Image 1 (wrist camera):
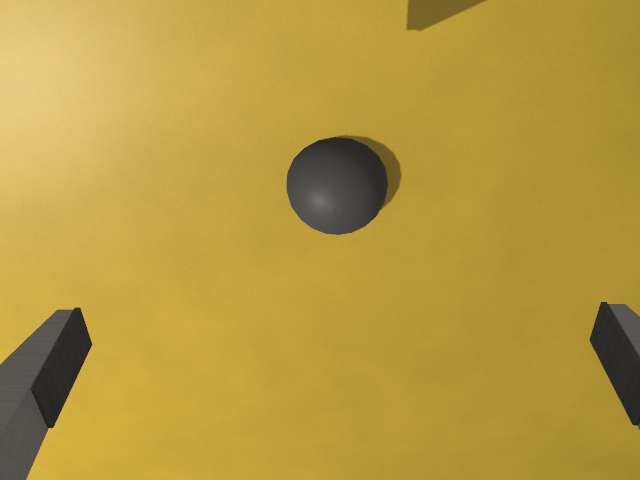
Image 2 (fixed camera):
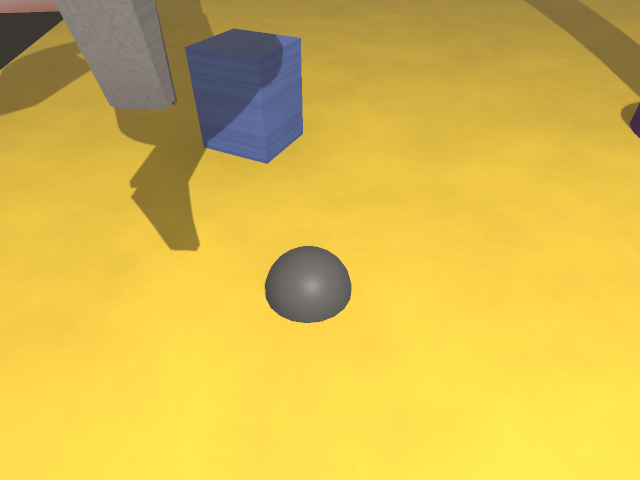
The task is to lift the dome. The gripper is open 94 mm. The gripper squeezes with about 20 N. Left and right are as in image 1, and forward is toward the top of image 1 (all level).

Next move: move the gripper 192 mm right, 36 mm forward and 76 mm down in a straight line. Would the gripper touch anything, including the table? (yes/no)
yes
